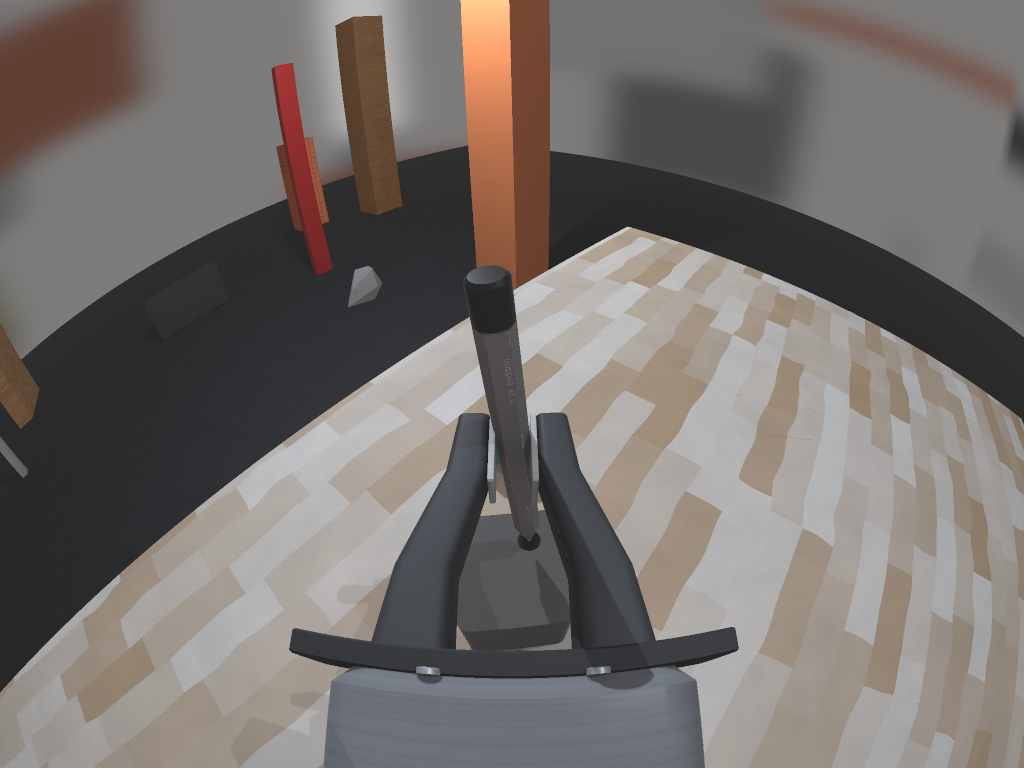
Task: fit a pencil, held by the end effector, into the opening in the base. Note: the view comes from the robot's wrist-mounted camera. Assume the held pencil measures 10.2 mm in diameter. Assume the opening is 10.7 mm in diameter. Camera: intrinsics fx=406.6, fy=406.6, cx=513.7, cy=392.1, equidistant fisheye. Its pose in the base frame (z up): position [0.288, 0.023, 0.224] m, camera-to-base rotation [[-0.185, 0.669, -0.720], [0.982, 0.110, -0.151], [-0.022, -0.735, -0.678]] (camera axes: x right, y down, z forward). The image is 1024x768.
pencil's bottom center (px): (529, 539)
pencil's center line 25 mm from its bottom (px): (525, 513)
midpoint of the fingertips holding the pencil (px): (513, 427)
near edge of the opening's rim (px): (528, 550)
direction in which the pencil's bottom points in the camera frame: [0.10, 0.71, 0.70]
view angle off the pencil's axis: 25°
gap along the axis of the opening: 6.1 mm
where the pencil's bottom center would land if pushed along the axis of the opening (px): (529, 545)
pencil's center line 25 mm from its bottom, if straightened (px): (529, 511)

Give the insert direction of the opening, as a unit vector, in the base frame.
[0.00, 0.00, -1.00]

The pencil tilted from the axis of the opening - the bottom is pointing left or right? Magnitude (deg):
4° right

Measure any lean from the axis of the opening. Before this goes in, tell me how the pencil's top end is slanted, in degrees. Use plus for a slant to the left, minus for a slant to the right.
+4°

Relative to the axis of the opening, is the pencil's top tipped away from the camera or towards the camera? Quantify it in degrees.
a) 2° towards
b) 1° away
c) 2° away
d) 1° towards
a

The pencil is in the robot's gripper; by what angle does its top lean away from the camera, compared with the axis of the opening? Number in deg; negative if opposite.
-2

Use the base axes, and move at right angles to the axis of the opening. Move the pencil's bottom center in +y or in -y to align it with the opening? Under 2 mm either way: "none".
none

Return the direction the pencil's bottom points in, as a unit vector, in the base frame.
[-0.05, 0.07, -1.00]

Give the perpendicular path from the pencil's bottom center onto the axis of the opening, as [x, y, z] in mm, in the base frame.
[-2.7, -0.6, 0.0]
